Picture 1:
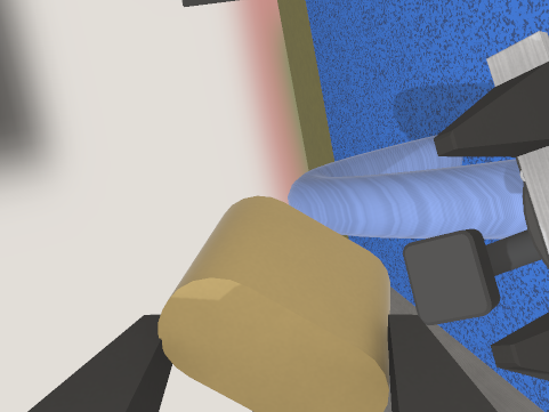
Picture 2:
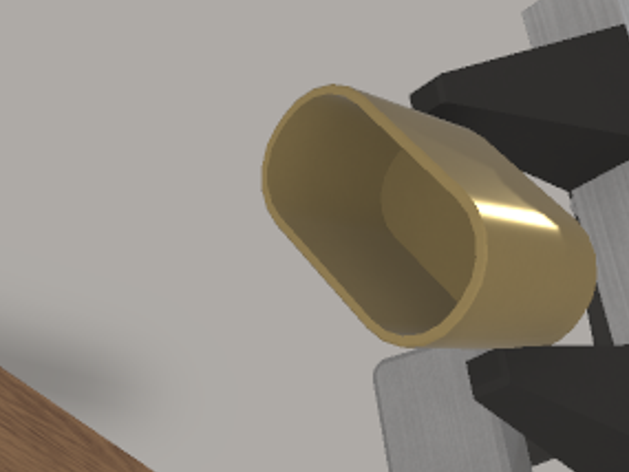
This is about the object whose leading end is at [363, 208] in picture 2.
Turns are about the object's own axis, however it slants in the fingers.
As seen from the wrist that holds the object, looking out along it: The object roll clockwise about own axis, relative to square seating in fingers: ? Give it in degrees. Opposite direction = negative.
31
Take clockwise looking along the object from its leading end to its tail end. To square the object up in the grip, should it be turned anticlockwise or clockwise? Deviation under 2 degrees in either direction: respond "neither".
Clockwise
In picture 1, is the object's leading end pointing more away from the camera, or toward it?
Away
